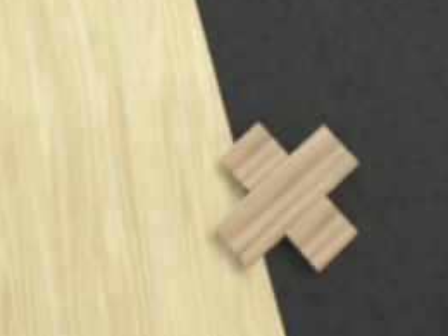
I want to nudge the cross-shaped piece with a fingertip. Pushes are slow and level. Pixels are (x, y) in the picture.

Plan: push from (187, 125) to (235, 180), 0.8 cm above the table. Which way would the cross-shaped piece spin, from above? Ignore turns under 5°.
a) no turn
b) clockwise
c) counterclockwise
c
